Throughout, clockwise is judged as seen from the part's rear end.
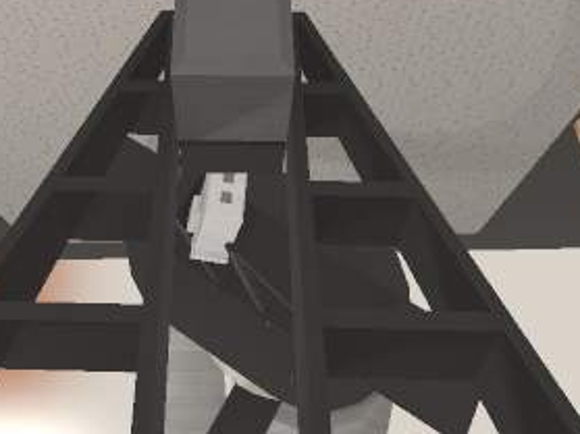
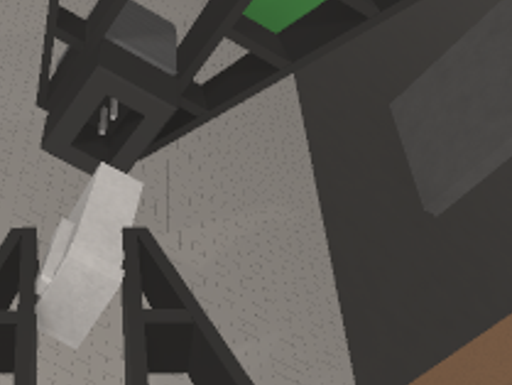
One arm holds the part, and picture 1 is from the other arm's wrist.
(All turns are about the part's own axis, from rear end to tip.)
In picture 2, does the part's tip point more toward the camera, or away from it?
away

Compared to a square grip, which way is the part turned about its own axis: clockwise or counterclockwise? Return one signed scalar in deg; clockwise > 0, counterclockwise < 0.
25.8
